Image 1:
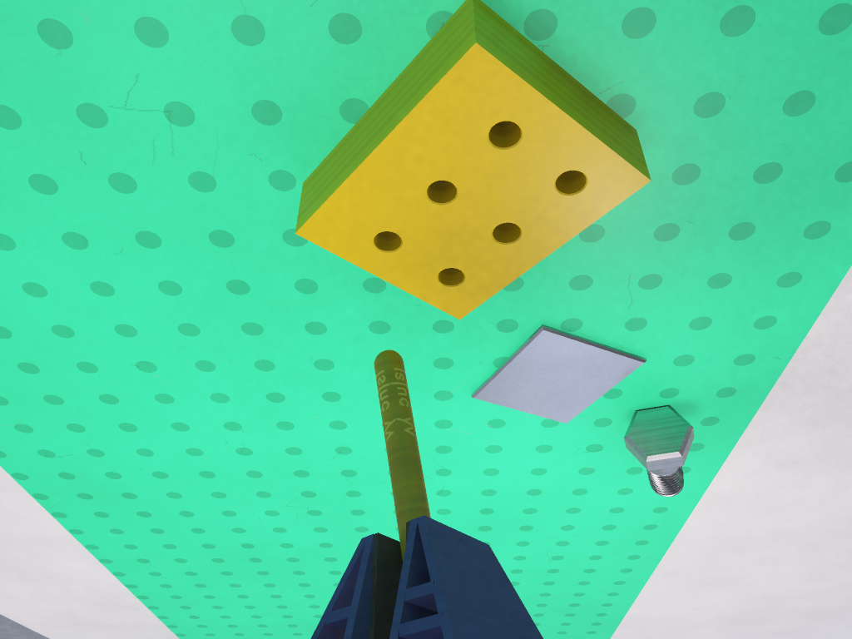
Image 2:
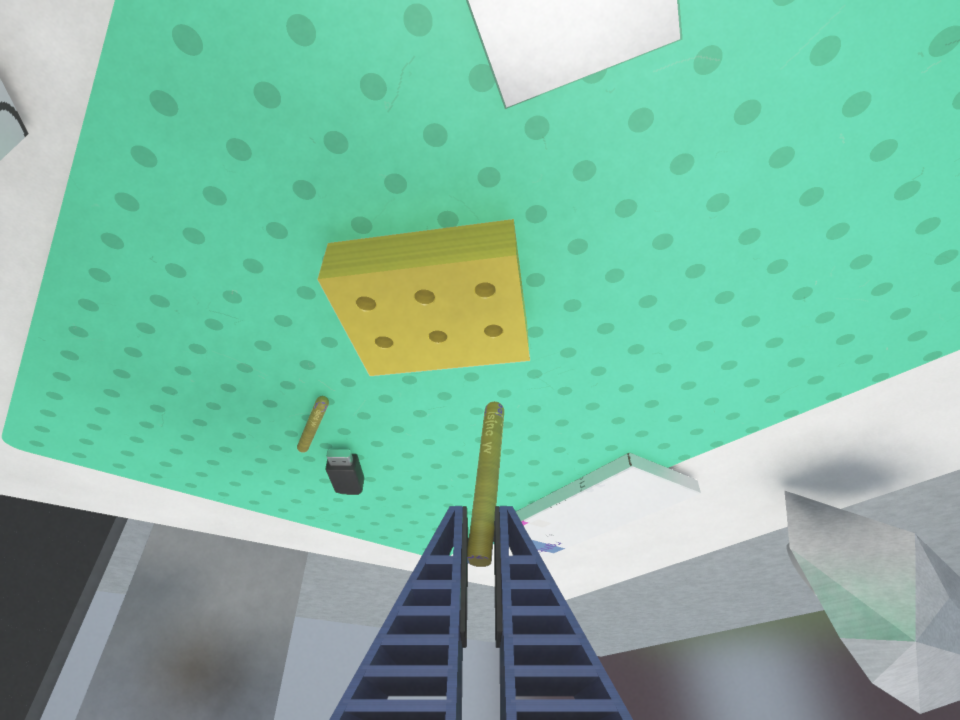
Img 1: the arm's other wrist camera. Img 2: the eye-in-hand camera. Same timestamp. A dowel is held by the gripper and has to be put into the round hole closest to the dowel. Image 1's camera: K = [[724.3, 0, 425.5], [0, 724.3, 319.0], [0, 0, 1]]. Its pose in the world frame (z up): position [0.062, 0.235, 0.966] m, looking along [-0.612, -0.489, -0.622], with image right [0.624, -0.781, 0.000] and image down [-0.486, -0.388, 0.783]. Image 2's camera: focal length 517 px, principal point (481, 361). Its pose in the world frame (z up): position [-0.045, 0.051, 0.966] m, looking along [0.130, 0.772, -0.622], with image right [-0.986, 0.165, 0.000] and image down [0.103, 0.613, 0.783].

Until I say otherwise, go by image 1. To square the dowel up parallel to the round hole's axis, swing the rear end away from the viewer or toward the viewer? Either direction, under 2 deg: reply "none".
none
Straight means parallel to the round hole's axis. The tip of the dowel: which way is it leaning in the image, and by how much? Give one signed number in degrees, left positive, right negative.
10°
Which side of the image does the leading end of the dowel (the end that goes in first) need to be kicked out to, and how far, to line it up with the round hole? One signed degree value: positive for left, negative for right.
-10°
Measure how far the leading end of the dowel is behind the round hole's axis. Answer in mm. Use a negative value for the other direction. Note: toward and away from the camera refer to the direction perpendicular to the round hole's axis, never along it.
1.0
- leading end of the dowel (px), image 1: (387, 352)
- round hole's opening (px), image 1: (387, 242)
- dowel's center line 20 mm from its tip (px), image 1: (402, 447)
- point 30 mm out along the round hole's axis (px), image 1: (382, 357)
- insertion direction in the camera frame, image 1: [0.00, -0.78, 0.62]
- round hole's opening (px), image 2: (493, 331)
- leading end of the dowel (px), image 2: (495, 403)
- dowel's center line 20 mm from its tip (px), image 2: (489, 463)
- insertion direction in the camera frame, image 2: [0.00, -0.78, 0.62]
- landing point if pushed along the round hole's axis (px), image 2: (493, 328)
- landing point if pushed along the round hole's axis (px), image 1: (391, 245)
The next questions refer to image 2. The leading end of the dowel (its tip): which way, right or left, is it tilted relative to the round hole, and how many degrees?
Right, 5°
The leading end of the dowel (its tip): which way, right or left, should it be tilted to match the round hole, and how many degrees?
Left, 5°
